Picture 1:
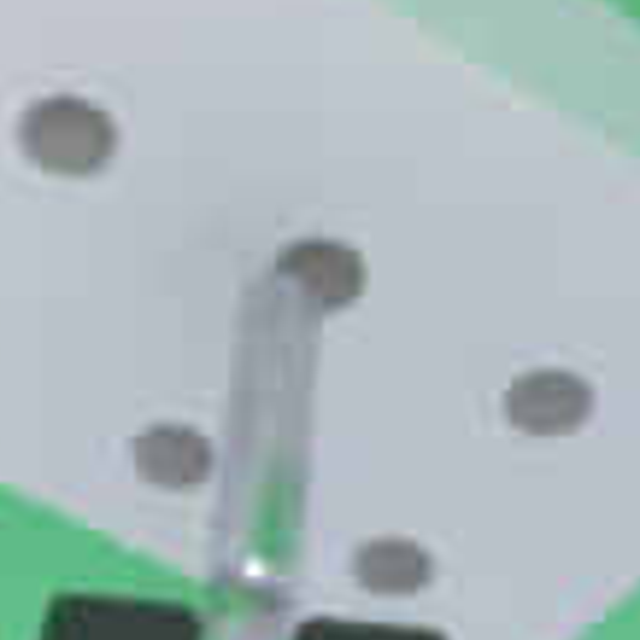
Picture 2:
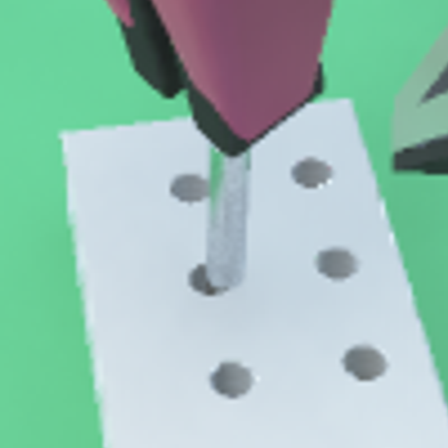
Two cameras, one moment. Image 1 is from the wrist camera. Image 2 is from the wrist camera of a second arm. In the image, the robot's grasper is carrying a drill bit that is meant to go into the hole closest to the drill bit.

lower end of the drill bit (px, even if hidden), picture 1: [280, 303]
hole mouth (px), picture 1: [318, 279]
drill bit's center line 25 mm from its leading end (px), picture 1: [255, 562]
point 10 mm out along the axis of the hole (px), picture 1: [313, 374]
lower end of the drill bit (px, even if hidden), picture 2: [225, 276]
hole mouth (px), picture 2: [210, 278]
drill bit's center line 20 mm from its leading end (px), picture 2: [228, 181]
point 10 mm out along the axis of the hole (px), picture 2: [211, 231]
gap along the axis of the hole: 2 mm
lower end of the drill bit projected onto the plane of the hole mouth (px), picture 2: [225, 285]
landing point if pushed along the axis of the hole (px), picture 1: [282, 287]

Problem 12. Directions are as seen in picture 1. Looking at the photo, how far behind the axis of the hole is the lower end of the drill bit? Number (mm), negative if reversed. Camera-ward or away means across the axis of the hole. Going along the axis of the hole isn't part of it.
1

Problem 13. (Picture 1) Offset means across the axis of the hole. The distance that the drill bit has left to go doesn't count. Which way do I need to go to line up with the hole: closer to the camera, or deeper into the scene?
Closer to the camera.

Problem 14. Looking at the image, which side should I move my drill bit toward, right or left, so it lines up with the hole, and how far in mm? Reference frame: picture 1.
Right, 2 mm

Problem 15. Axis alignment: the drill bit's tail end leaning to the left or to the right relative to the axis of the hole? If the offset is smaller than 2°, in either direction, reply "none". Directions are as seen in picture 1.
none

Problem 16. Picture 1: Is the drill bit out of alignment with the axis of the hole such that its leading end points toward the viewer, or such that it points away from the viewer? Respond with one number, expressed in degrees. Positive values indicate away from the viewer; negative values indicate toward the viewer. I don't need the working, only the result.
0

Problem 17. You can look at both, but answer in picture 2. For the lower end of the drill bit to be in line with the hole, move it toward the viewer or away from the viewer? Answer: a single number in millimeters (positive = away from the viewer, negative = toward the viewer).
1

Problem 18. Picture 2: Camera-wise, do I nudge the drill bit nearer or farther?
farther
